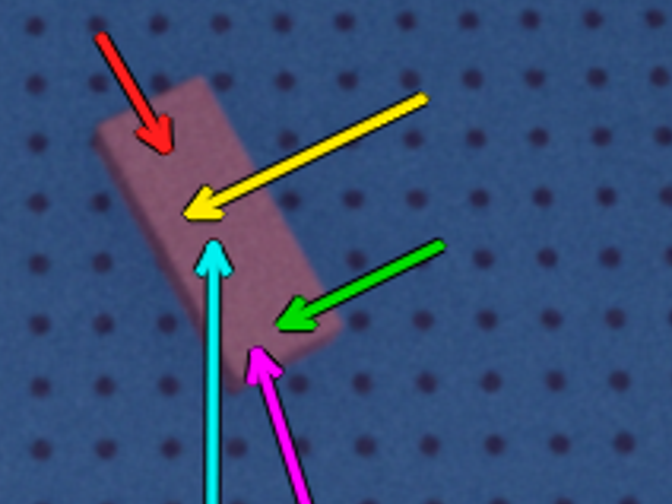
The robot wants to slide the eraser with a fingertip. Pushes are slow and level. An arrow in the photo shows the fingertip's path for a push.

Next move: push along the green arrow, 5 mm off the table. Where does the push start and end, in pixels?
From (439, 245) to (283, 324)

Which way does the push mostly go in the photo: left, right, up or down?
left

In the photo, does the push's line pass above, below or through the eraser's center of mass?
Below it

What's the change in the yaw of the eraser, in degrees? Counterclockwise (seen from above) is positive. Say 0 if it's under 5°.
-17
